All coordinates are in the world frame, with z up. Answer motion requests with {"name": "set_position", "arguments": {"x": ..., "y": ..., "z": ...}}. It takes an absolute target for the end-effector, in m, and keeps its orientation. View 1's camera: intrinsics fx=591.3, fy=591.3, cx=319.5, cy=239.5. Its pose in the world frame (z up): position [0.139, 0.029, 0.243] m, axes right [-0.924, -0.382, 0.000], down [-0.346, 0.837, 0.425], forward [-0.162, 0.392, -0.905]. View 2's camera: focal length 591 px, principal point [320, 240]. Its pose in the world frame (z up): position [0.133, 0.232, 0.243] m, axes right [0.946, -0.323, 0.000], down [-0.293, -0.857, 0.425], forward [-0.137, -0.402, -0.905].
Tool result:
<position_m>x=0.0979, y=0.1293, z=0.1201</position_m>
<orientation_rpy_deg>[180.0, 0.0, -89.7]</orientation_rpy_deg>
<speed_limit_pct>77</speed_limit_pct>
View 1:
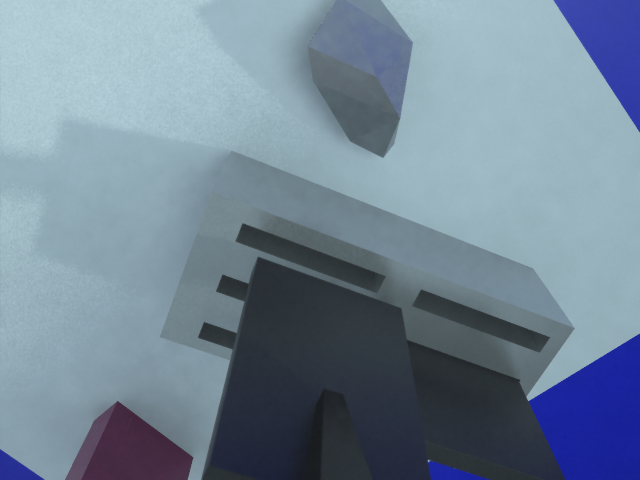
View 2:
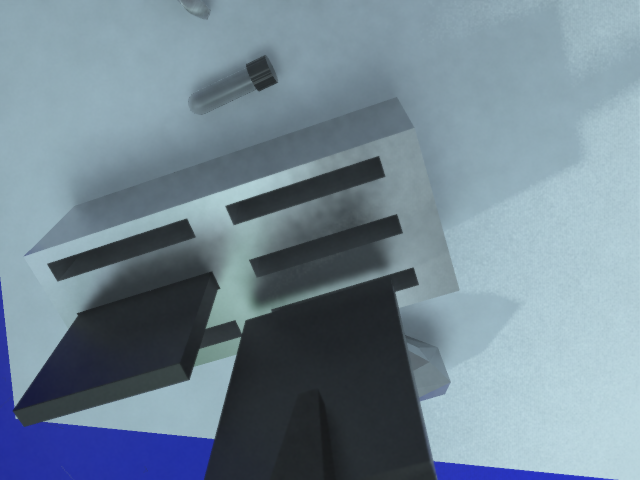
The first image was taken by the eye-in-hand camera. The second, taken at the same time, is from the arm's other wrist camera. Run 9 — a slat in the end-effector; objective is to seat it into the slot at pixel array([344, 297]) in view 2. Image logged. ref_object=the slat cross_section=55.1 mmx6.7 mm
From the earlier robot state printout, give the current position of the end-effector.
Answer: x=0.0979, y=0.1293, z=0.1201
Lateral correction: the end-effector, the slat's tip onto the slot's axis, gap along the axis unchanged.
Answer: {"name": "set_position", "arguments": {"x": 0.1061, "y": 0.1245, "z": 0.1201}}
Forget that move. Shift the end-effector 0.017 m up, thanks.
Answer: {"name": "set_position", "arguments": {"x": 0.0979, "y": 0.1293, "z": 0.1371}}
